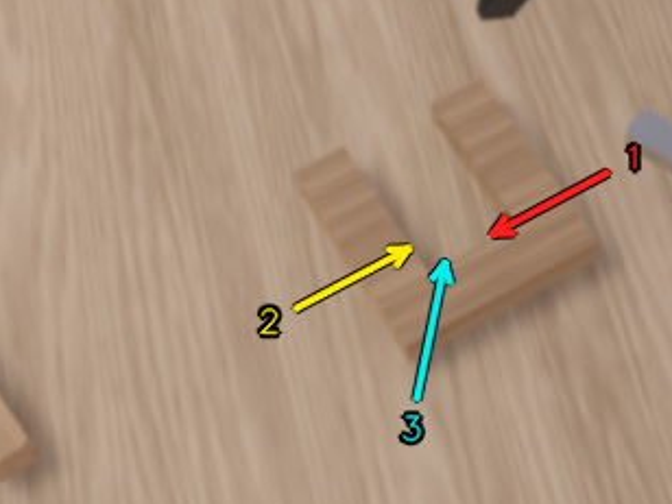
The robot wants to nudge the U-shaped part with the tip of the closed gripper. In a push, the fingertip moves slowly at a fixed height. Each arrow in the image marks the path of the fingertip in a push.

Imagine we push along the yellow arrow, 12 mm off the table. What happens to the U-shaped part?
It slides along with almost no turn.
